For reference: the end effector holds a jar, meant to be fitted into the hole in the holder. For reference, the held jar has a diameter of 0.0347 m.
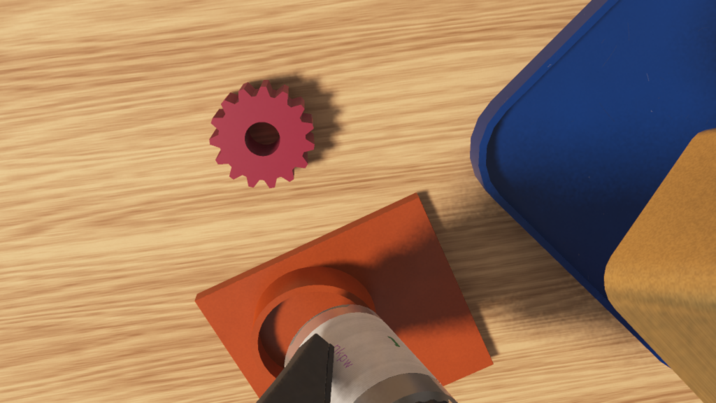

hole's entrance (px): [316, 342]
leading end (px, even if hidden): [335, 350]
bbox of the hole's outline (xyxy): [258, 291, 373, 390]
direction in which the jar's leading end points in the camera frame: [-0.43, -0.32, 0.84]
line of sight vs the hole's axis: 34°
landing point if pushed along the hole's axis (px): [332, 324]
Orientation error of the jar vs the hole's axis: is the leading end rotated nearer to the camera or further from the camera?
nearer
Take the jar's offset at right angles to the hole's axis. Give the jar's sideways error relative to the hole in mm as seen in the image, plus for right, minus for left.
+6.0 mm
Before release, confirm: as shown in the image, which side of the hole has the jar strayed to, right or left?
Right
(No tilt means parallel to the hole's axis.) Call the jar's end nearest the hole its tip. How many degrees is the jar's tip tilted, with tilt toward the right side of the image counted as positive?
-20°
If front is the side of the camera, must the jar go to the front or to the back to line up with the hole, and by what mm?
To the back, 6.8 mm.
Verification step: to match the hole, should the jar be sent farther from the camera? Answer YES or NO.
YES
